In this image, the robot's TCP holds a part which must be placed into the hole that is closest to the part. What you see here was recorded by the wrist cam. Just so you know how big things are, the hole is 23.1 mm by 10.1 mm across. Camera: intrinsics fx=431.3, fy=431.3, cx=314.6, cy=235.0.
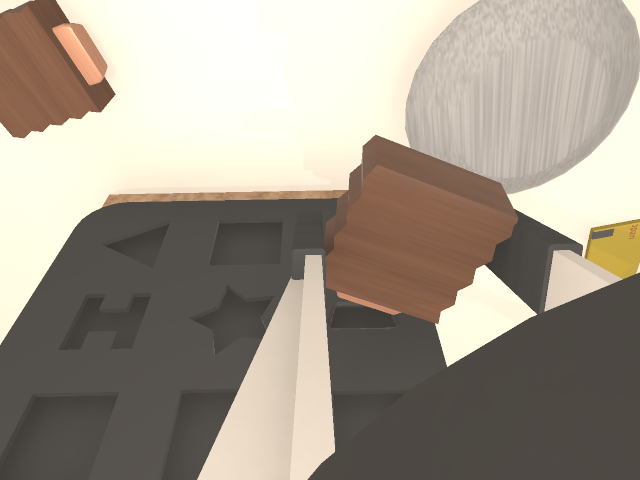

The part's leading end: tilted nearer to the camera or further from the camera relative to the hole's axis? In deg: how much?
nearer, 5 degrees
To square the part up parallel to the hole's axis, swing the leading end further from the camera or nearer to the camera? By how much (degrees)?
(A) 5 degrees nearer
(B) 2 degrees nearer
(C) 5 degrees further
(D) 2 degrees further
C
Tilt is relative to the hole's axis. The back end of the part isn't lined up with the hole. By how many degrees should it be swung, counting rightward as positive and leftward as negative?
-20°
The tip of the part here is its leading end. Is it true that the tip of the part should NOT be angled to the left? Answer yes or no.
yes
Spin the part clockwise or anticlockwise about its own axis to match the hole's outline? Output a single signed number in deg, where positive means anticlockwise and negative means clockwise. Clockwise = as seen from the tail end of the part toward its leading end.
6
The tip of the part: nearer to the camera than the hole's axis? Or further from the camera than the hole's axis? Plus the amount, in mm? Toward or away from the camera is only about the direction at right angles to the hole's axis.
nearer, 2.8 mm
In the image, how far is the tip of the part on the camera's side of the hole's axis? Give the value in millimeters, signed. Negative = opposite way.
2.8
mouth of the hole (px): [362, 314]
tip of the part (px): [366, 296]
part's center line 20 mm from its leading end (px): [394, 253]
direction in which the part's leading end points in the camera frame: [-0.34, 0.73, 0.60]
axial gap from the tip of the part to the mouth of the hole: 12.9 mm
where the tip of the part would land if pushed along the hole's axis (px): [364, 321]
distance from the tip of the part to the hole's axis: 2.9 mm
